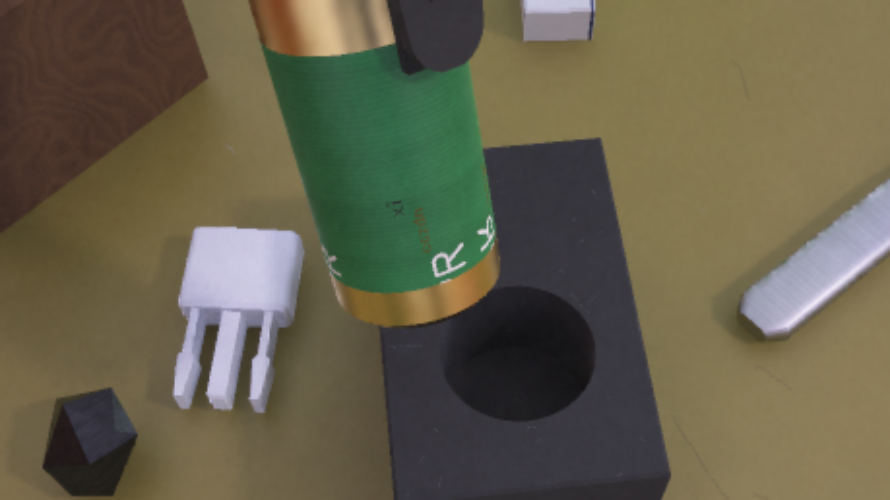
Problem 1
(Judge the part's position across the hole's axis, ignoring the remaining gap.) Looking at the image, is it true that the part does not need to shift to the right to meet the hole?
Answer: No
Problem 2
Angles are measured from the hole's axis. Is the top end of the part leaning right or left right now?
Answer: Left
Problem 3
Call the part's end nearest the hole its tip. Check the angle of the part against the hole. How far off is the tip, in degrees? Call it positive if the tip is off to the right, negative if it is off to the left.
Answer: +8°
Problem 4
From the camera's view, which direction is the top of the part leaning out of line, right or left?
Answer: Left
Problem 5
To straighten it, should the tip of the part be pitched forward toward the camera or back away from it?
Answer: The tip should be pitched back away from the camera.
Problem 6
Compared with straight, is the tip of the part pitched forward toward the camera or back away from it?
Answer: The tip is pitched forward toward the camera.
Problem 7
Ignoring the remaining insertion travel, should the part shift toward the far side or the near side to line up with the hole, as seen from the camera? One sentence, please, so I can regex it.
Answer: It should shift toward the far side.
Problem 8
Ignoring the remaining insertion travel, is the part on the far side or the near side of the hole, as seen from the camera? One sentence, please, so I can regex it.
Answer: It is on the near side.
